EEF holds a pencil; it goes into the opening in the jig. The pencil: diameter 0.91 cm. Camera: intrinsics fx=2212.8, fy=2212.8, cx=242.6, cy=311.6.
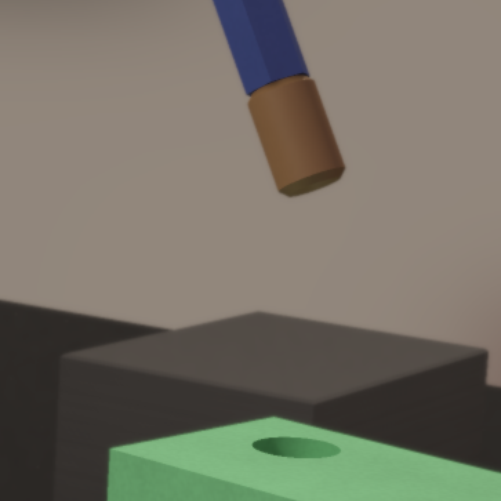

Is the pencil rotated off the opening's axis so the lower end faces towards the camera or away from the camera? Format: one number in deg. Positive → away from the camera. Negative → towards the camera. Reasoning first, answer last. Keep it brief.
If it were straight, the pencil would be seen about 83° from end-on
It's seen about 97° from end-on
Its top leans 97 - 83 = 14° away from the camera, so its lower end points towards the camera
Answer: -14
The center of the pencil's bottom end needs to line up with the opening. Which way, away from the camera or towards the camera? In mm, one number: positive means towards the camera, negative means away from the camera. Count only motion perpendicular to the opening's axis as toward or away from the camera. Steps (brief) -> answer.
Lower end at [314, 187], opening at [296, 447]
Gap along the axis ≈ 35.4 mm
Pushed straight in, it lands at [296, 458]
Its miss has a component of 11.2 px towards the camera
Scale that way ≈ 1.78 px/mm
Offset = 11.2 / 1.78 = 6.3 mm
Answer: -6.3
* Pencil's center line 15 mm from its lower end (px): [275, 77]
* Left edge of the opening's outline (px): [251, 444]
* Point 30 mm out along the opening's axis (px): [311, 222]
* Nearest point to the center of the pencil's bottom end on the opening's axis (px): [314, 181]
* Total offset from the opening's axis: 6.3 mm
